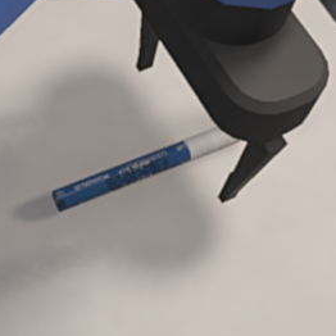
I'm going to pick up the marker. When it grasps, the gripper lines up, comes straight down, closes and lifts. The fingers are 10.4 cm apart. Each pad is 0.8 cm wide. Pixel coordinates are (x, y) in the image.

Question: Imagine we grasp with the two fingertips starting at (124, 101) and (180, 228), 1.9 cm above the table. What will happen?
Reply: The fingers miss it, and close on air.
